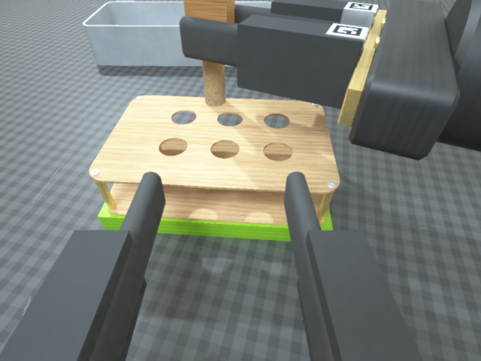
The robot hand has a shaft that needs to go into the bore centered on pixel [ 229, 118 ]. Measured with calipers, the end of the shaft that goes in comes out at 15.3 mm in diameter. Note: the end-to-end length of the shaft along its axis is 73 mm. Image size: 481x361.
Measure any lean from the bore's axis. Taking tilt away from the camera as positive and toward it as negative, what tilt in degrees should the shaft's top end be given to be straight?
-2°
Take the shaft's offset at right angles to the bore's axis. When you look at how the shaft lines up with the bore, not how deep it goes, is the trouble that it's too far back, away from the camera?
Yes
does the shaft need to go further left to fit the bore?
no
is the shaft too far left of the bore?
yes
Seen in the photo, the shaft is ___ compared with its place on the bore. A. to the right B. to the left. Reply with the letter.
B
